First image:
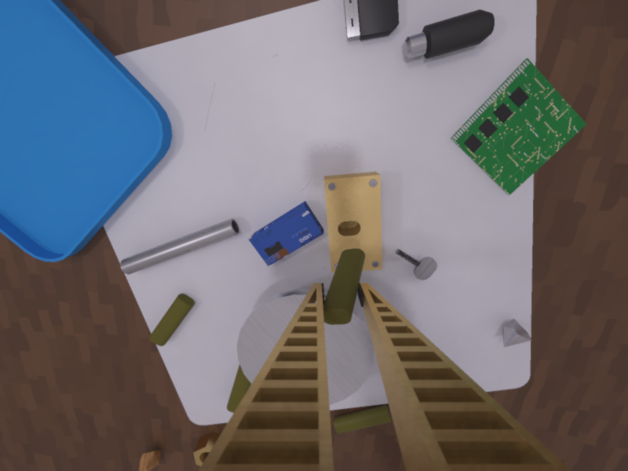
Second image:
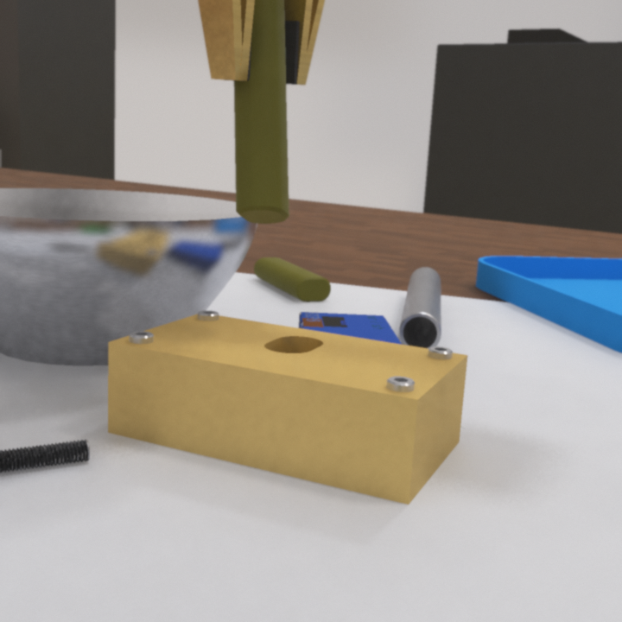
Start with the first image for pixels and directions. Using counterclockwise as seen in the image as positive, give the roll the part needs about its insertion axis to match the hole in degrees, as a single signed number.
-12
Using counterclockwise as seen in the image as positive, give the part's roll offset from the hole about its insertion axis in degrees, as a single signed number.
12
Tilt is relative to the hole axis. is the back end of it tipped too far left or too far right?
left
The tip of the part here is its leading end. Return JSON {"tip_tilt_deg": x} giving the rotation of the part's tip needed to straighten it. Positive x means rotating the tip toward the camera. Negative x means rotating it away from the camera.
{"tip_tilt_deg": -10}
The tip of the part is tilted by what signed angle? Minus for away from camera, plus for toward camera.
+10°
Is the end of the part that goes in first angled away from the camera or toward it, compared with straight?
toward
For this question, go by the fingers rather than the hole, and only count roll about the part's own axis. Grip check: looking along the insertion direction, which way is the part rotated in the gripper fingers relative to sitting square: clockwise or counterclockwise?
Counterclockwise
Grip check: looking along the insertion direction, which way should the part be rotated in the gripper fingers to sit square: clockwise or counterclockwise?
Clockwise
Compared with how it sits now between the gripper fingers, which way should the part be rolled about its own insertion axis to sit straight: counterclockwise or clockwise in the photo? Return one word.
clockwise
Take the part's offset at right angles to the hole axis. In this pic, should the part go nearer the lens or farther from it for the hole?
Nearer
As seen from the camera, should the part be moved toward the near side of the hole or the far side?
near
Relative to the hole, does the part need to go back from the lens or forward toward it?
Forward toward the lens, 10.0 mm.
